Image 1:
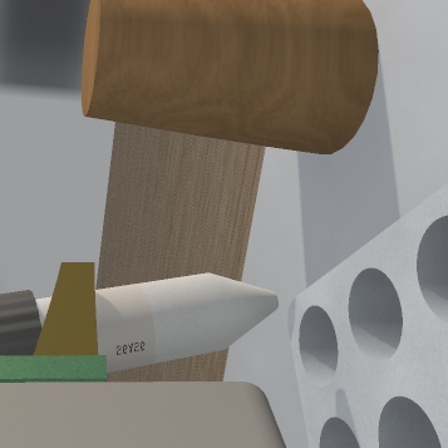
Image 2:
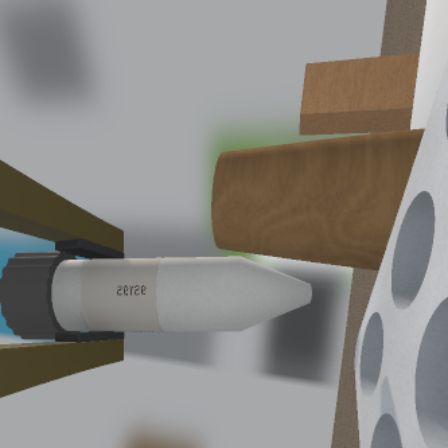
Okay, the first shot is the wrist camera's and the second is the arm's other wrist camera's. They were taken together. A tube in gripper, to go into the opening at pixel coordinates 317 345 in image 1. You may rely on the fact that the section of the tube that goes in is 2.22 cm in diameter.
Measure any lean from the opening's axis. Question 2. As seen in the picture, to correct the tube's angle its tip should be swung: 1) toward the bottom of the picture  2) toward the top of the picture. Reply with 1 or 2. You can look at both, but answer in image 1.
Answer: 1
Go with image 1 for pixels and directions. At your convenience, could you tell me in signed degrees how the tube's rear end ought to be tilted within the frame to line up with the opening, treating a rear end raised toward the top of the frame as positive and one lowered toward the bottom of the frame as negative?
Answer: +11°
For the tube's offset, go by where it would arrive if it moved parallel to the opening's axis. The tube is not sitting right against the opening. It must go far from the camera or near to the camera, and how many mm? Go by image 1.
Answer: Far from the camera, by 9 mm.
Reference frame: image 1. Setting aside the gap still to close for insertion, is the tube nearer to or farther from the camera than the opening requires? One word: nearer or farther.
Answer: nearer
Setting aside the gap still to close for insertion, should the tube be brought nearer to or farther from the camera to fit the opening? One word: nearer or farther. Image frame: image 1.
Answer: farther
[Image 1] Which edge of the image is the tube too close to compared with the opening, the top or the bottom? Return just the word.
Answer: top
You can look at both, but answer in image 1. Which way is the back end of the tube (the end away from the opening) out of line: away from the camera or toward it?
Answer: Toward it
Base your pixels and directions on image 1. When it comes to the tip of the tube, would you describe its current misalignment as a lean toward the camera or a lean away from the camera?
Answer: Away
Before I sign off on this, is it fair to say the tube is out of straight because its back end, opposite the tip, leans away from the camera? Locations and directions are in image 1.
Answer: No
